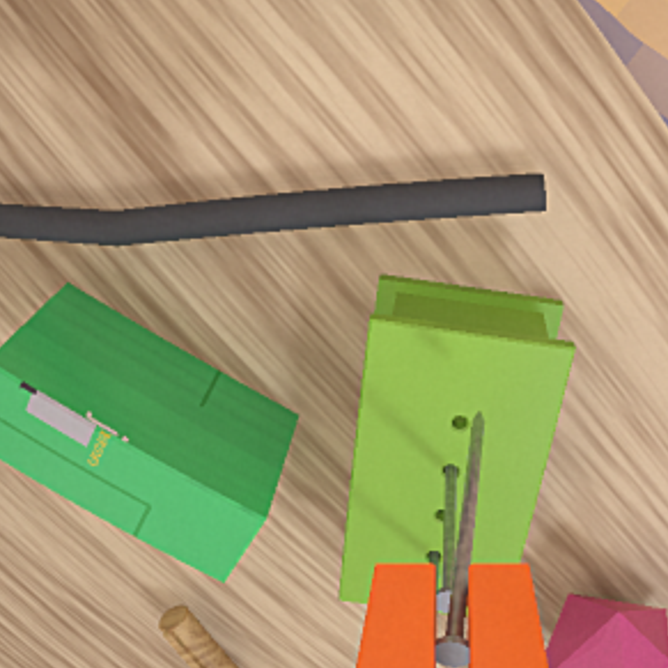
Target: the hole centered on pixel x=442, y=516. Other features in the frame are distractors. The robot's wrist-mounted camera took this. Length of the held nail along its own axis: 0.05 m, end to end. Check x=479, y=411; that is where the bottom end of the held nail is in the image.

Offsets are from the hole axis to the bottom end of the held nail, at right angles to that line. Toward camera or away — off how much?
27.5 mm toward the camera.
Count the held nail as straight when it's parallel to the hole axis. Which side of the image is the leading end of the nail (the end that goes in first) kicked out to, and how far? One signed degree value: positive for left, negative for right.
-5°
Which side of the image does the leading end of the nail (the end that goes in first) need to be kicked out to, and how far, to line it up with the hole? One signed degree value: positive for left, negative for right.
5°
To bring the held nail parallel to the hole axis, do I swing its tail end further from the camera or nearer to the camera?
nearer
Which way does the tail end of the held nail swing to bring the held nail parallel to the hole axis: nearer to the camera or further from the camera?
nearer
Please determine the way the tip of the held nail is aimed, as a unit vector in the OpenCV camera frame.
[0.09, -0.43, 0.90]
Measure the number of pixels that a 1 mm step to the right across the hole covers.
5.4
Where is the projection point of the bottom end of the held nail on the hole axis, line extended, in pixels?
x=441, y=542
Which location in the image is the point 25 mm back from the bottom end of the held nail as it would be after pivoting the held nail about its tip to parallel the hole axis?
x=483, y=508
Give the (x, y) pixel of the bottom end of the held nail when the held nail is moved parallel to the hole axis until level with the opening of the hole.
x=478, y=388
